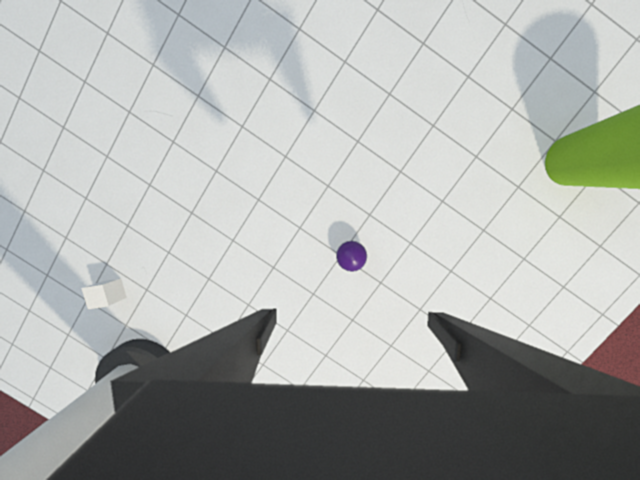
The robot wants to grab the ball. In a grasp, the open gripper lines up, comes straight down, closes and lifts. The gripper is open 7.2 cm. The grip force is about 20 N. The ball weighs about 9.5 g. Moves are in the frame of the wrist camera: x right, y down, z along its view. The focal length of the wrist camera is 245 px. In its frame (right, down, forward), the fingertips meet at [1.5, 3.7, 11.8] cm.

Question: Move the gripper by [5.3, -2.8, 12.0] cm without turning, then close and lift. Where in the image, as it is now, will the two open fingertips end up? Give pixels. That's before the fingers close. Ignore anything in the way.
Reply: [352, 249] and [427, 249]

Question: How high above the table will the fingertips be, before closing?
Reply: 2.0 cm

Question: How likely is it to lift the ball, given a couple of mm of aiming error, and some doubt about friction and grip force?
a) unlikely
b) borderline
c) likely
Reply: a
